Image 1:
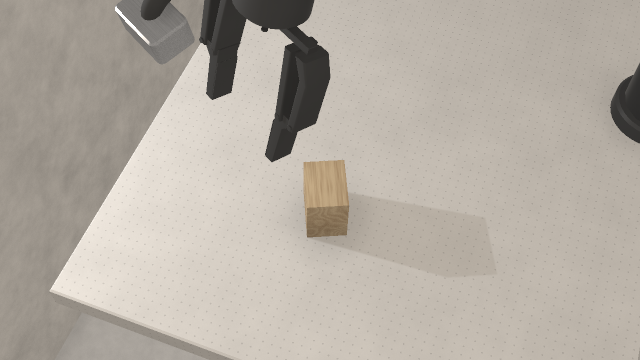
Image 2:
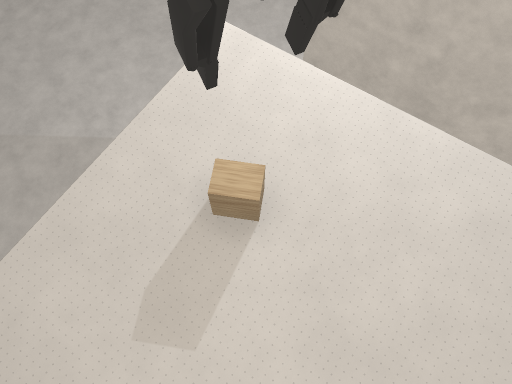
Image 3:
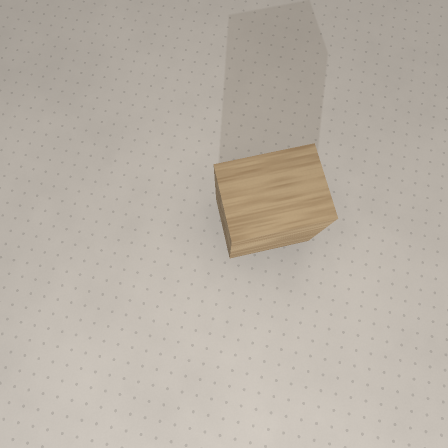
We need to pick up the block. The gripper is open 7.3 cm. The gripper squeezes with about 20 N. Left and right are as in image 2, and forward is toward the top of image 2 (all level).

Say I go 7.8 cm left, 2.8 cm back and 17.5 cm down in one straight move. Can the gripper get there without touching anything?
No.
